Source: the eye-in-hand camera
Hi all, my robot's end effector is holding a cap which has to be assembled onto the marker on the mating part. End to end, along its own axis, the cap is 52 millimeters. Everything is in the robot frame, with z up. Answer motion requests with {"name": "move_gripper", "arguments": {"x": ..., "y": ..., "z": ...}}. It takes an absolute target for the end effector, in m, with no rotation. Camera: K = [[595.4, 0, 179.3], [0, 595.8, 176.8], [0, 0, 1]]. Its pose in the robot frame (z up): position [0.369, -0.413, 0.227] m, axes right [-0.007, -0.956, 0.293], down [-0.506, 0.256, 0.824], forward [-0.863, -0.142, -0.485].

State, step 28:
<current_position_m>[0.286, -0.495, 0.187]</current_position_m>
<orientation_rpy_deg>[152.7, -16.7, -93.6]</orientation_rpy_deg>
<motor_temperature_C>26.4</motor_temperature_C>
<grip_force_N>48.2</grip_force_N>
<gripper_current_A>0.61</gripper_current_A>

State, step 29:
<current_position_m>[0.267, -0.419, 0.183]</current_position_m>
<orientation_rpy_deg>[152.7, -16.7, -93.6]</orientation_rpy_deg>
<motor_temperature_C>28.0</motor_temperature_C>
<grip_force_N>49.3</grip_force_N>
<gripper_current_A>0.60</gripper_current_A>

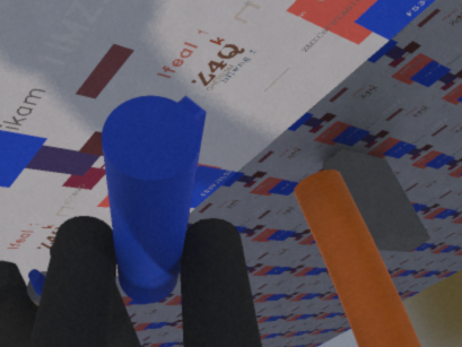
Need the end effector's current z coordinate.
0.183
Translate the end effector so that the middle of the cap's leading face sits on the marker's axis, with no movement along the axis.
{"name": "move_gripper", "arguments": {"x": 0.268, "y": -0.398, "z": 0.177}}
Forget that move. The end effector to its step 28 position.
{"name": "move_gripper", "arguments": {"x": 0.286, "y": -0.495, "z": 0.187}}
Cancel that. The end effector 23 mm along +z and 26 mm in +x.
{"name": "move_gripper", "arguments": {"x": 0.293, "y": -0.419, "z": 0.206}}
